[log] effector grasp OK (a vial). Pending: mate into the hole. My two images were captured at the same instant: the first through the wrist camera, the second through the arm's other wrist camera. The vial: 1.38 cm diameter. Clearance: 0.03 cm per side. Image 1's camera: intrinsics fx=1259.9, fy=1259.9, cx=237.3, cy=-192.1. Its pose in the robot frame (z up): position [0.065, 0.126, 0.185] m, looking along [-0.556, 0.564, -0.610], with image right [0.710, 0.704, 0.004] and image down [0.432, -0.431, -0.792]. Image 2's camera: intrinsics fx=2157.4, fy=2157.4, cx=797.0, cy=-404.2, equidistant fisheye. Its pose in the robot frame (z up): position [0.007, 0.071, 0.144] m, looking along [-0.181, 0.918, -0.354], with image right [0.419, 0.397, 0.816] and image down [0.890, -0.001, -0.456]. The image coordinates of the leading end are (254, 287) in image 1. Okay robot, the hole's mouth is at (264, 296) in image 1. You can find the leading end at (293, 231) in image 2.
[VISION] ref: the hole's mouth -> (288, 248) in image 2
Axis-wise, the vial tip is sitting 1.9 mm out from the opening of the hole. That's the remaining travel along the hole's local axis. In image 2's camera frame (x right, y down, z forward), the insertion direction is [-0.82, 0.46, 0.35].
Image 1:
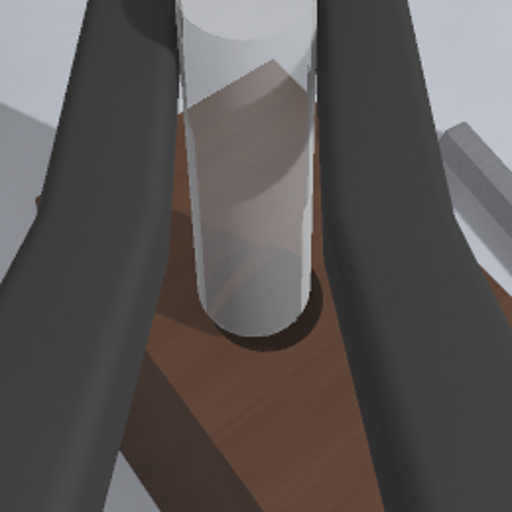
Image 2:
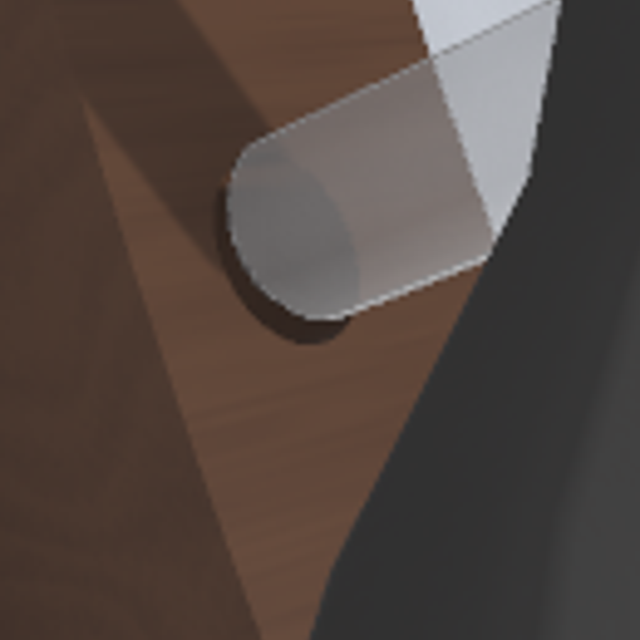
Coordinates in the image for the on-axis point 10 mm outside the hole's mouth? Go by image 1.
(266, 249)

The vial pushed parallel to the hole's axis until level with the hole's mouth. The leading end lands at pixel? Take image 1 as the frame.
(253, 296)

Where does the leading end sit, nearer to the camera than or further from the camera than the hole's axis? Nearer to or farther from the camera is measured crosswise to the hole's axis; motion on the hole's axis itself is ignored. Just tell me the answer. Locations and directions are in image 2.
Nearer

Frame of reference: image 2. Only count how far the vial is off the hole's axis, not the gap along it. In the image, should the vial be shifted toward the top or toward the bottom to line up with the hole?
Toward the bottom

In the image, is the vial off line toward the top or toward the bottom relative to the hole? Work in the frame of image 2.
Toward the top

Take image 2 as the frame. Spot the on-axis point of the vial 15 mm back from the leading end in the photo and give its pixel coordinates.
(445, 164)

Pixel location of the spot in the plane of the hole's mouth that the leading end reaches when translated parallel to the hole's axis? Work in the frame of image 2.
(274, 239)

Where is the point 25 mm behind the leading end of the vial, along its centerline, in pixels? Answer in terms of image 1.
(250, 166)

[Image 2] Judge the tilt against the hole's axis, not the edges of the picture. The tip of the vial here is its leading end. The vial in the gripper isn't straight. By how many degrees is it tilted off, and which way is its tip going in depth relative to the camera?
2°, tip away from the camera

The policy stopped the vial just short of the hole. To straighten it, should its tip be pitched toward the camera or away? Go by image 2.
Its tip should be pitched toward the camera.

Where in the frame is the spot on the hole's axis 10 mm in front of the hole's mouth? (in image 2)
(389, 205)

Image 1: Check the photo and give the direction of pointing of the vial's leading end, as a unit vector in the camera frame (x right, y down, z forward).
[0.02, 0.78, 0.63]
